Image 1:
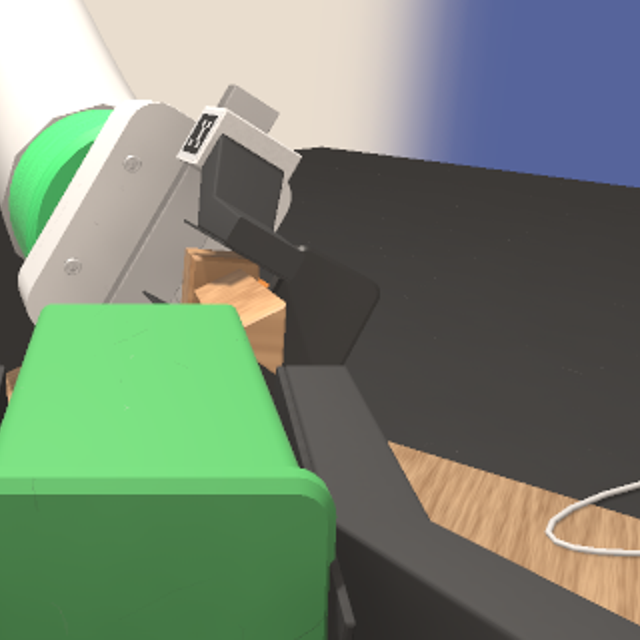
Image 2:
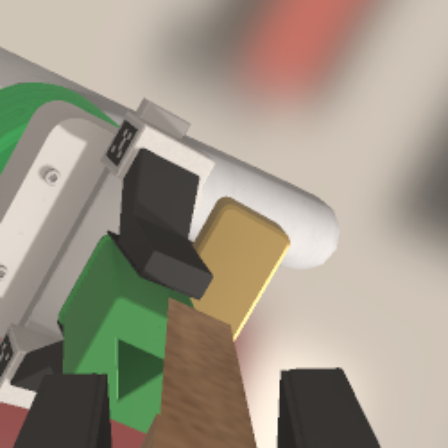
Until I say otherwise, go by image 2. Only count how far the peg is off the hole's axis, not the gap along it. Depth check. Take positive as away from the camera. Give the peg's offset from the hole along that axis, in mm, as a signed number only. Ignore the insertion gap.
-16.9
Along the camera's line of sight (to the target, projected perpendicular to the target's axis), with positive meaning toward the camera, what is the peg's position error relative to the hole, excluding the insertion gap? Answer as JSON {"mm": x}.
{"mm": 16.9}
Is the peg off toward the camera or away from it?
toward
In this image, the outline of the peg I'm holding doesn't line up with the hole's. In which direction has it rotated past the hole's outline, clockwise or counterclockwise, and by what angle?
Counterclockwise, 4°.
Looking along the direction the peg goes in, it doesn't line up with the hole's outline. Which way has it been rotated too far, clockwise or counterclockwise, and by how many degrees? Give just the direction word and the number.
counterclockwise 4
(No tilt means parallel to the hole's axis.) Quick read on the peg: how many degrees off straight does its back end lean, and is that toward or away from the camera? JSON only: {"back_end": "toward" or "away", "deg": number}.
{"back_end": "toward", "deg": 8}
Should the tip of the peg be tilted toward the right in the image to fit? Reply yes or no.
no
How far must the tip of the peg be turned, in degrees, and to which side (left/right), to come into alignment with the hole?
7 degrees, left
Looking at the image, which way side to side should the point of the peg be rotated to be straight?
Left
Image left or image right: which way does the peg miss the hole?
Image right
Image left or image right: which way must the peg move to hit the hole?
Image left
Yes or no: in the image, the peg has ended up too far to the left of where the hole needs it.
No
